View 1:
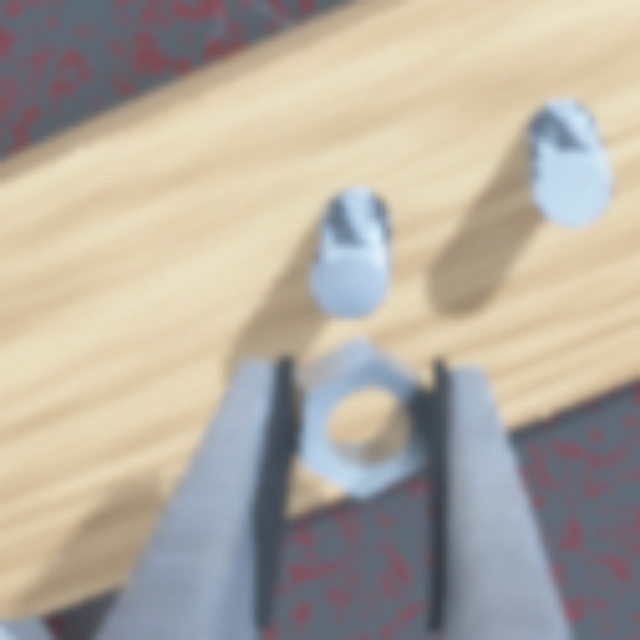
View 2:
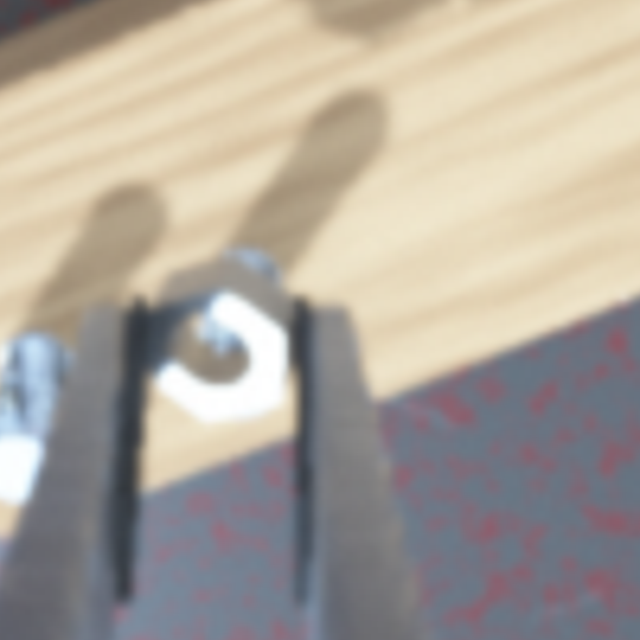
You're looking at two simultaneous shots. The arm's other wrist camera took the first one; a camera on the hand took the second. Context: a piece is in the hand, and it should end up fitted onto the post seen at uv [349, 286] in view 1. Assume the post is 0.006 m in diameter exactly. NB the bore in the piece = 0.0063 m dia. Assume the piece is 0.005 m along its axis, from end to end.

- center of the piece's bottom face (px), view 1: (352, 404)
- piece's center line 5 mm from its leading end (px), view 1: (367, 428)
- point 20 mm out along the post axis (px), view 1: (337, 393)
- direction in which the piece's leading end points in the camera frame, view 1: [-0.26, -0.33, 0.91]
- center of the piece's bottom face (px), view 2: (233, 315)
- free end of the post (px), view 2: (240, 384)
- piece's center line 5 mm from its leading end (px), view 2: (213, 353)
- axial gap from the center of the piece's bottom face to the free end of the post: 3.7 mm
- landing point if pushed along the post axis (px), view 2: (234, 289)
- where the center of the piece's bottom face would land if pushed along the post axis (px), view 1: (354, 384)

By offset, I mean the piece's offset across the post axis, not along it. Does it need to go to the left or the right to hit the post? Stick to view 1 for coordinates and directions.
left

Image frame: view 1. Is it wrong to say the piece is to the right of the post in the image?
No

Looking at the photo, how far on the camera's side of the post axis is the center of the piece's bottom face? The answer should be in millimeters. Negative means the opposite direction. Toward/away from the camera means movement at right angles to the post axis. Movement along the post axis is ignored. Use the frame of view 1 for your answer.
-8.0

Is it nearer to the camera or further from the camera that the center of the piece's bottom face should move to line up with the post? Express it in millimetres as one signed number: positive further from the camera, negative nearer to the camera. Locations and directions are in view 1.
-8.0
